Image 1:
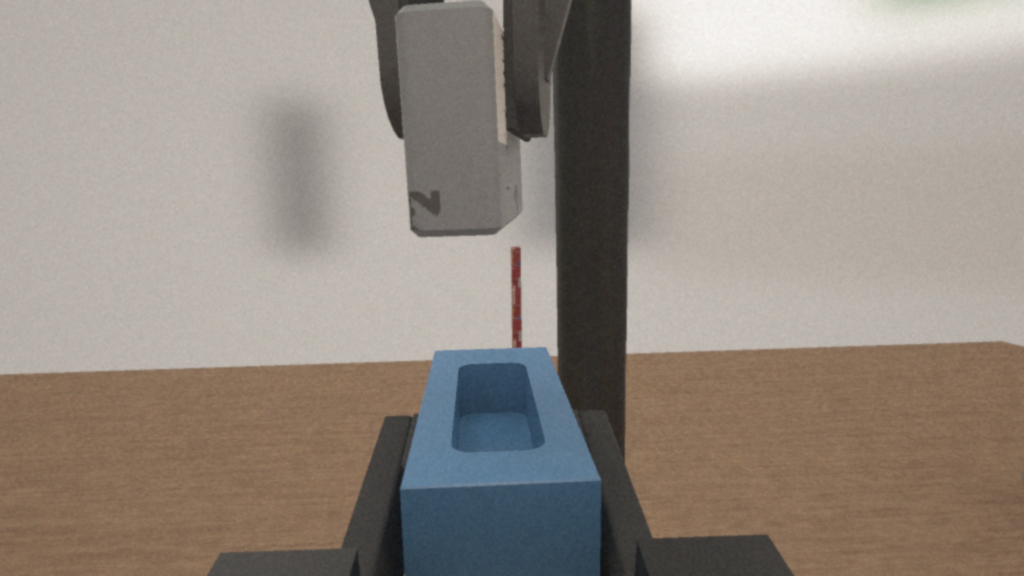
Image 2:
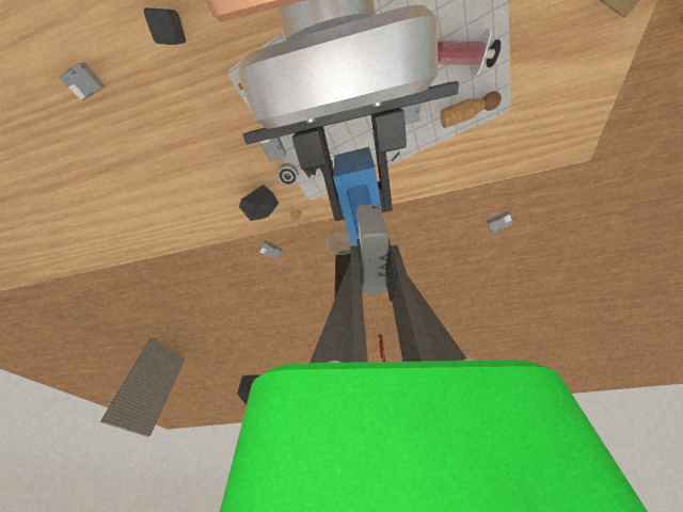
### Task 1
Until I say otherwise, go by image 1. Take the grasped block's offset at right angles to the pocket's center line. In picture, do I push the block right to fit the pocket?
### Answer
Yes

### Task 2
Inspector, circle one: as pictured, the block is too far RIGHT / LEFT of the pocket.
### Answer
Left

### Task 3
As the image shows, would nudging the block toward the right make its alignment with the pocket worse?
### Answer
No

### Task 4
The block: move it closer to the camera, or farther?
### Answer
Farther

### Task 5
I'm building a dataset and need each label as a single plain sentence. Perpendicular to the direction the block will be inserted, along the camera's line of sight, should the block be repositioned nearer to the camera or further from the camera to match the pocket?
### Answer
It should be repositioned further from the camera.
